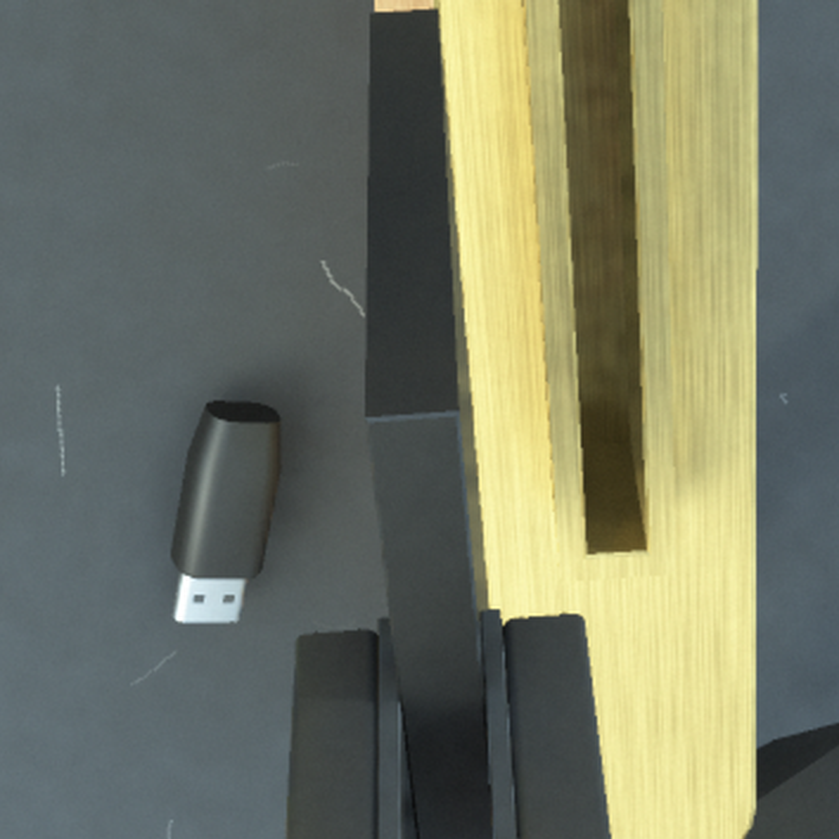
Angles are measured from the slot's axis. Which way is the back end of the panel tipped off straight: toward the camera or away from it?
The back end is tipped away from the camera.
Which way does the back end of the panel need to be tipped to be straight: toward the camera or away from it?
The back end needs to be tipped toward the camera.
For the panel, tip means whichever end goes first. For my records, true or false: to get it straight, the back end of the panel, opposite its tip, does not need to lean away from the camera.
True
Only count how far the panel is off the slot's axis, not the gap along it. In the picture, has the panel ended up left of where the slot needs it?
Yes
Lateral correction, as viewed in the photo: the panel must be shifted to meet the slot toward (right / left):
Right
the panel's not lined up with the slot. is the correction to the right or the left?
to the right
